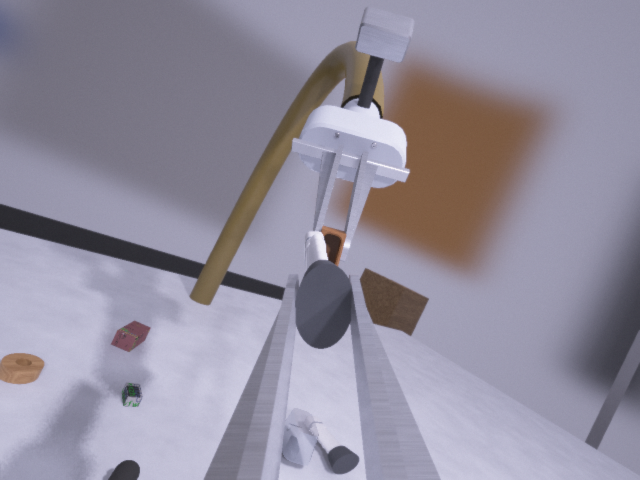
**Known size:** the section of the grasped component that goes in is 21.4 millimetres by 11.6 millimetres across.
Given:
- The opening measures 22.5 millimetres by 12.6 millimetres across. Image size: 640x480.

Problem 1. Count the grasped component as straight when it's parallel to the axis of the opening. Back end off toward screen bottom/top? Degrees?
Toward screen bottom, 15°
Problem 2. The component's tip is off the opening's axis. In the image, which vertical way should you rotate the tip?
Down
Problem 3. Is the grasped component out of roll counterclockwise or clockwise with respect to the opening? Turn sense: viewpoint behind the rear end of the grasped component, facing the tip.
Counterclockwise
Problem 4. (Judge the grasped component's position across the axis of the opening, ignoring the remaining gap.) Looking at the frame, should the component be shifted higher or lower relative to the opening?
Lower
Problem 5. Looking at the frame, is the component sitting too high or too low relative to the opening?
Too high
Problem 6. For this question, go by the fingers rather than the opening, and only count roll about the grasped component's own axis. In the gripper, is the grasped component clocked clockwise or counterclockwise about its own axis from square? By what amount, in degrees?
Clockwise, 4°
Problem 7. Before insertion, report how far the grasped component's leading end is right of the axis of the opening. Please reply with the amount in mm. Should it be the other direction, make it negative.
-10.3
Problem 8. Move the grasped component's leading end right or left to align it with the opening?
Right
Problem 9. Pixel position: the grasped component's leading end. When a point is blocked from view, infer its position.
[313, 245]
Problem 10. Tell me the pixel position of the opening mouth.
[329, 251]
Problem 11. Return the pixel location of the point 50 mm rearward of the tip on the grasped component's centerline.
[319, 280]
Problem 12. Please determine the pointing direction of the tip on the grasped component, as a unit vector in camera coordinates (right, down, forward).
[-0.10, -0.35, 0.93]
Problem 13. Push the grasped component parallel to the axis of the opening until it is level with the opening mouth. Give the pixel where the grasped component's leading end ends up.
[313, 244]
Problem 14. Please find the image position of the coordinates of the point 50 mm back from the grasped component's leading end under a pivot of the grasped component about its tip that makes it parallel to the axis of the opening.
[309, 255]
